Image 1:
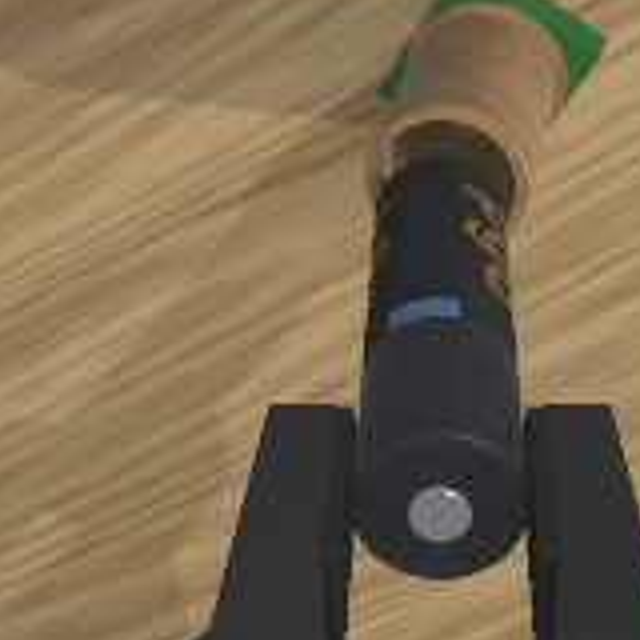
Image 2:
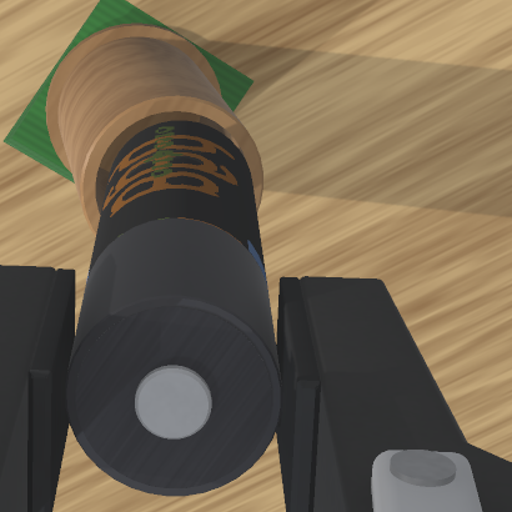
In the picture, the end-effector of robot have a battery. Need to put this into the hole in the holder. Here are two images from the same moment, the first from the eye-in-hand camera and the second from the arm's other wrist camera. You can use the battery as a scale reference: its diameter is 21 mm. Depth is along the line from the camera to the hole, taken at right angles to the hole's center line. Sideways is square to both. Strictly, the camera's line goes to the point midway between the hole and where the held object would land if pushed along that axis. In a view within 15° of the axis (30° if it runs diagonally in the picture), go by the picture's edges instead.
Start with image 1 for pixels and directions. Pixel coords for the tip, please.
(440, 213)

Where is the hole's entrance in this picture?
(446, 184)

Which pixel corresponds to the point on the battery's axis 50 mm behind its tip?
(440, 404)

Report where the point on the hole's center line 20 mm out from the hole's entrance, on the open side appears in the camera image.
(425, 243)

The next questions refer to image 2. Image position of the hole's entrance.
(172, 186)

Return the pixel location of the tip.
(180, 190)

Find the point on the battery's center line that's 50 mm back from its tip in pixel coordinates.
(175, 320)

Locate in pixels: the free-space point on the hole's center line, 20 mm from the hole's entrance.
(195, 231)

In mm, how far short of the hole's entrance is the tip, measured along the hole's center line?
7.0 mm

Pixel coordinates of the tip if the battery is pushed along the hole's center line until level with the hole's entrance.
(172, 175)

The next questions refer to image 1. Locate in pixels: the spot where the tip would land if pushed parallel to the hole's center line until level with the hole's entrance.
(447, 193)

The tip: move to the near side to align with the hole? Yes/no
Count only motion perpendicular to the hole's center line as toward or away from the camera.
yes

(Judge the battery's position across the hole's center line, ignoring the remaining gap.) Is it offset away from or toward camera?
Away

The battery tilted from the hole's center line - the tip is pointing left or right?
left

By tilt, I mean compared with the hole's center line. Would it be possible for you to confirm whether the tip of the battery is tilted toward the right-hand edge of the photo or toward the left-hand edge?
It is tilted toward the left-hand edge.
